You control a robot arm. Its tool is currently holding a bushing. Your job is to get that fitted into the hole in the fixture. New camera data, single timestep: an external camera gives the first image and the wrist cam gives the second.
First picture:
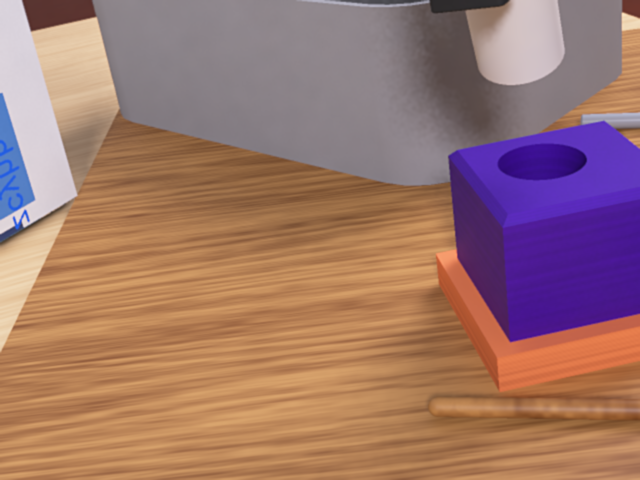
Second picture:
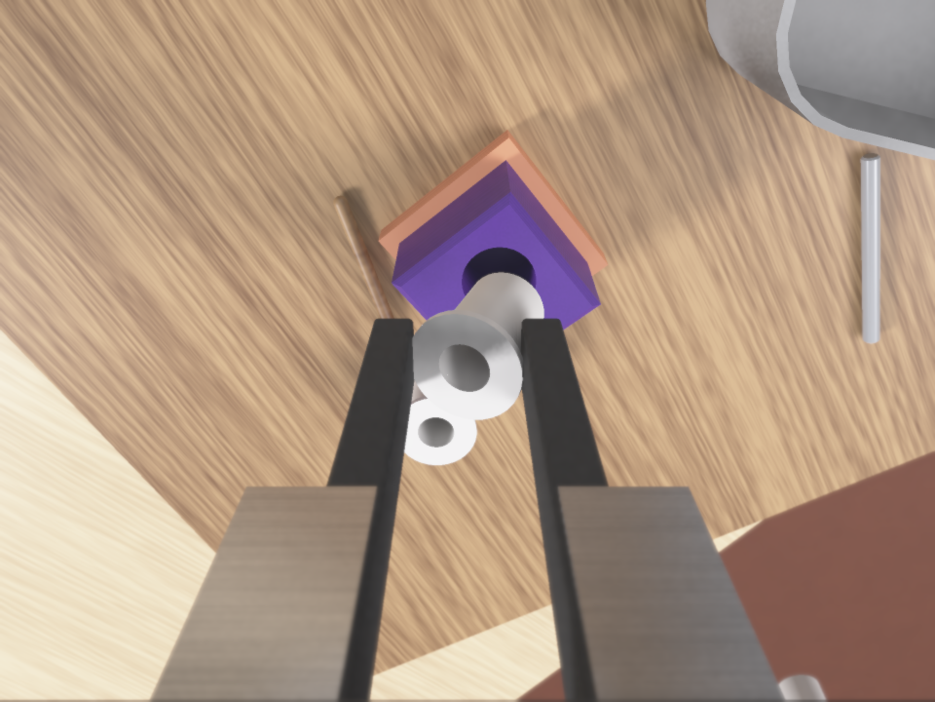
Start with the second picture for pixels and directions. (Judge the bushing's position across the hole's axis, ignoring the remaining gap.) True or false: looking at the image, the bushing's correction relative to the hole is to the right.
False

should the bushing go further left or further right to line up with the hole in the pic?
further left

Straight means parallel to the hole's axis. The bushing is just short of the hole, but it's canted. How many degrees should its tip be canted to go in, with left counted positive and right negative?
+20°

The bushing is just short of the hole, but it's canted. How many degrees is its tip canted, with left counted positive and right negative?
-20°

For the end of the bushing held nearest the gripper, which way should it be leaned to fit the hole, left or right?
right

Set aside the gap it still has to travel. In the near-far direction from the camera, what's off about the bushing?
It's too near the camera.

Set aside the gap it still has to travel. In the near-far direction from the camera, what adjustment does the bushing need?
Move it farther from the camera.
